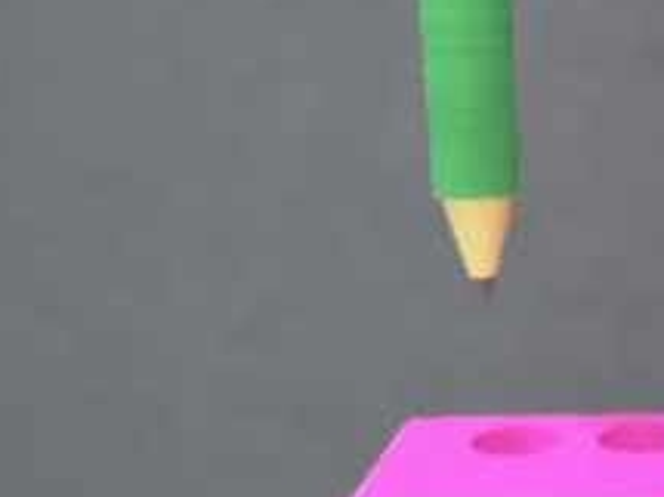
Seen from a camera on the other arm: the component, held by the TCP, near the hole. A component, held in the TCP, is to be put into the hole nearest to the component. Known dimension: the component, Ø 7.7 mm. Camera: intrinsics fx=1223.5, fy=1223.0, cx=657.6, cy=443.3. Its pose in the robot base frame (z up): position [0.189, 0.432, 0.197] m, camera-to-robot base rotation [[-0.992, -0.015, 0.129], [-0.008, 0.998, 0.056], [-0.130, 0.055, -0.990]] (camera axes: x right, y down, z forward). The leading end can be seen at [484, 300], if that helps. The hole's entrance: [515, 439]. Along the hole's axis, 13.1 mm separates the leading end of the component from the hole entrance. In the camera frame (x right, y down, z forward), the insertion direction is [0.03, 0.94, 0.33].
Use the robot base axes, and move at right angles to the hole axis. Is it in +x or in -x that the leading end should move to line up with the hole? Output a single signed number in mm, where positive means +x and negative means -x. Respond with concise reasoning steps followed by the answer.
Move right ≈ 2.0 mm, along [-0.96, -0.07, -0.25]
Move away from the camera ≈ -1.6 mm, along [0.26, -0.26, -0.93]
x: 2.0 × -0.96 + -1.6 × 0.26 = -2.3 mm
=> -2.3
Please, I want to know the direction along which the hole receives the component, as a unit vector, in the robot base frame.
[0.00, 0.96, -0.27]
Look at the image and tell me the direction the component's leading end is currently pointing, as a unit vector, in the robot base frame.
[0.01, 0.96, -0.27]
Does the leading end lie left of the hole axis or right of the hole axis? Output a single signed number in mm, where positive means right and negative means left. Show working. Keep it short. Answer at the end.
Leading end at [484, 300], hole at [515, 439]
Gap along the axis ≈ 13.1 mm
Pushed straight in, it lands at [494, 436]
Its miss has a component of 20.9 px left
Scale that way ≈ 10.61 px/mm
Offset = 20.9 / 10.61 = 2.0 mm
=> -2.0
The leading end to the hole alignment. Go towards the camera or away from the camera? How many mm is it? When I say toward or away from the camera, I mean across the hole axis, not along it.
1.6 mm towards
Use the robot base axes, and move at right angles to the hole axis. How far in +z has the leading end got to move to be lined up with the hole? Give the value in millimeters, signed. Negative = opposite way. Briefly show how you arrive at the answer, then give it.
Move right ≈ 2.0 mm, along [-0.96, -0.07, -0.25]
Move away from the camera ≈ -1.6 mm, along [0.26, -0.26, -0.93]
z: 2.0 × -0.25 + -1.6 × -0.93 = 1.0 mm
=> 1.0
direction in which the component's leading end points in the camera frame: [0.02, 0.95, 0.32]
